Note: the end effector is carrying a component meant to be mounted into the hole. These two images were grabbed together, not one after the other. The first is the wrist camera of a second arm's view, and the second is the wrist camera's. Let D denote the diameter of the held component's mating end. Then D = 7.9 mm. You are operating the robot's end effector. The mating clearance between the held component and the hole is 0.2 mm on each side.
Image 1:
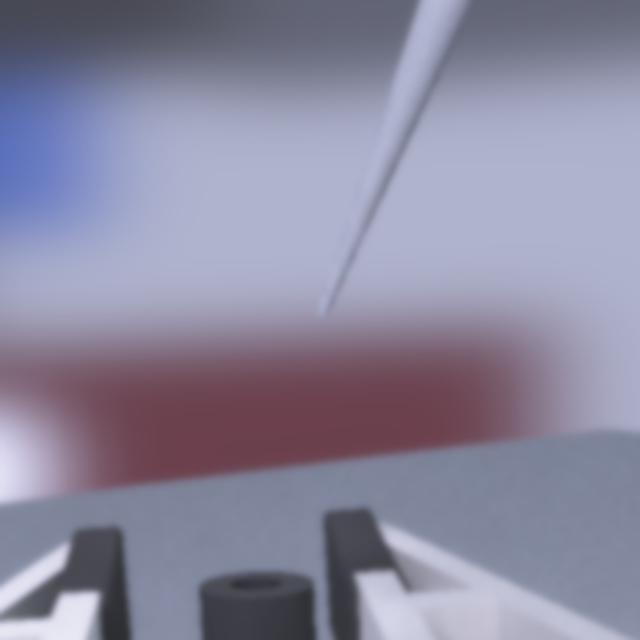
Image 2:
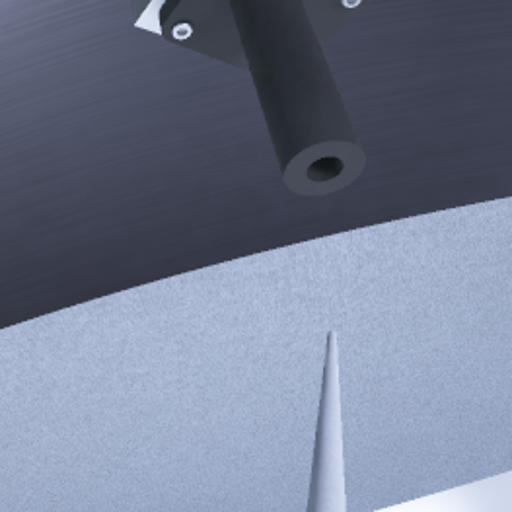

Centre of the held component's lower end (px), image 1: [322, 314]
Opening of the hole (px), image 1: [256, 583]
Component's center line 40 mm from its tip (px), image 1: [423, 58]
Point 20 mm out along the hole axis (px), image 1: [251, 458]
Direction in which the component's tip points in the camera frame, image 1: [-0.35, 0.90, 0.25]
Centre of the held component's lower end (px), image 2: [332, 333]
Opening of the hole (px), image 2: [324, 169]
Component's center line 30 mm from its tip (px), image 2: [327, 476]
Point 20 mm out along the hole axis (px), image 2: [350, 242]
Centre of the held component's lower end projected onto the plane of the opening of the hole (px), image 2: [278, 160]
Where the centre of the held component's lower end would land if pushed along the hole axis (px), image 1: [332, 582]

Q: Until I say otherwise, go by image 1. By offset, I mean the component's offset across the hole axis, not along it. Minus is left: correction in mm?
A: -11.8 mm

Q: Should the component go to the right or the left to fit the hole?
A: It should go to the left.

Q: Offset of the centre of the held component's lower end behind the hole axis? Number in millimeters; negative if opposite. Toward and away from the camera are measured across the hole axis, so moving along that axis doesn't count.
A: -0.7

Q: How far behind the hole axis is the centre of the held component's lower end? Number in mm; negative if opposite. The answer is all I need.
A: -0.7

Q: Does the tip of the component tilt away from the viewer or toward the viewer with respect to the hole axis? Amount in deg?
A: Away, 8°

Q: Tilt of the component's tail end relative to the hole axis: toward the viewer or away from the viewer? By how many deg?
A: Toward, 8°

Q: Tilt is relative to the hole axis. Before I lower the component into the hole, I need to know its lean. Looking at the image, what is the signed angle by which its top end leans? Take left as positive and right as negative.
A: -23°

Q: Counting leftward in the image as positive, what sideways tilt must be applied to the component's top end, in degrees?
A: 23°

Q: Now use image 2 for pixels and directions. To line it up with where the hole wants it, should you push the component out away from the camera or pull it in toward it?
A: Push out

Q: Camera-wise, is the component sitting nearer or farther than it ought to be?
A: nearer
